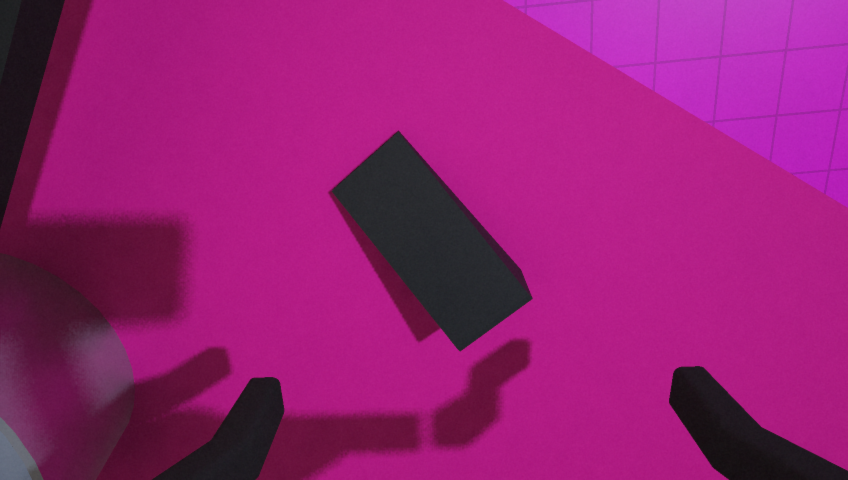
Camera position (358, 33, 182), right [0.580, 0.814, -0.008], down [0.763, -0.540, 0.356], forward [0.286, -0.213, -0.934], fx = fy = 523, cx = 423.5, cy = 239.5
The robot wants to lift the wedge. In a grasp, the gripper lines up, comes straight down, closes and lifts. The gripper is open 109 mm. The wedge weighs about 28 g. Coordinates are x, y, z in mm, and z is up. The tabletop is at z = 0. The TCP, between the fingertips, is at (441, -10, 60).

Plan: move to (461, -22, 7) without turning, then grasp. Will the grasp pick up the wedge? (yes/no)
no

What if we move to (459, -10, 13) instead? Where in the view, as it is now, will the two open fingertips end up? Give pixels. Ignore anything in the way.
(346, 349) and (637, 341)

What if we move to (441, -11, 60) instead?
(280, 398) and (668, 388)
